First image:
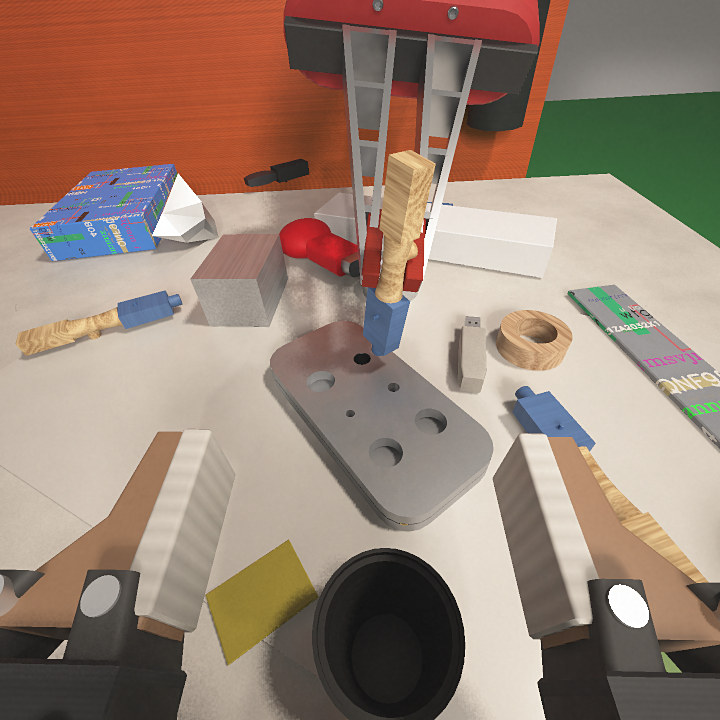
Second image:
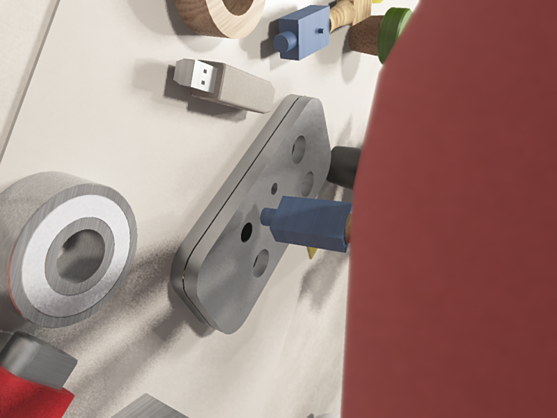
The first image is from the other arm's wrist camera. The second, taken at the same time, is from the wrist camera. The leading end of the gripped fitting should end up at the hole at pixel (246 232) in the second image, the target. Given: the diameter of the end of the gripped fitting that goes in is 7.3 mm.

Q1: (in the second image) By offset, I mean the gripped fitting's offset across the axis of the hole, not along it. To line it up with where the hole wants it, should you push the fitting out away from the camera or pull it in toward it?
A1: Push out
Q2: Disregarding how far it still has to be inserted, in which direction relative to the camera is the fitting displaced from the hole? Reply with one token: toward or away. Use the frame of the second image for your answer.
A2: toward
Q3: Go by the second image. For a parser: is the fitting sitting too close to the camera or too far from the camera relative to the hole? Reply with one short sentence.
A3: It is too close to the camera.
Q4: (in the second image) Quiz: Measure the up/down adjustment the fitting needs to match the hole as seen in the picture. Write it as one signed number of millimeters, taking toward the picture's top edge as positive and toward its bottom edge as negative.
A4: -8.2 mm
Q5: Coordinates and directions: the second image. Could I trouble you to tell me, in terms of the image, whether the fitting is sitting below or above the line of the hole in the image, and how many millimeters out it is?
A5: Above, 8.2 mm
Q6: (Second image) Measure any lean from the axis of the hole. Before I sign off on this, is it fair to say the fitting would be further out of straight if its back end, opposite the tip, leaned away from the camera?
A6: Yes
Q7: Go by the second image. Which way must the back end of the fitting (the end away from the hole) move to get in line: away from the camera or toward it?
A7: Toward it
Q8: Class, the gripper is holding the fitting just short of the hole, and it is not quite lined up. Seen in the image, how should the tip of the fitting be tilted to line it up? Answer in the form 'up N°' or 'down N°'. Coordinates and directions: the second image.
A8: up 9°
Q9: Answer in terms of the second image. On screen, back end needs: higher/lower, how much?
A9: Lower, 9°
